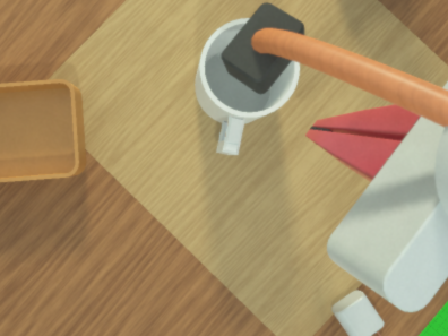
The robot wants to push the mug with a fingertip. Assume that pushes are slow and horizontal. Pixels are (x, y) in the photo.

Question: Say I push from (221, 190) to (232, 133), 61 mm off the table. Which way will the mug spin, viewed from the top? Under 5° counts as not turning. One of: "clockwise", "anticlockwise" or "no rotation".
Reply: no rotation
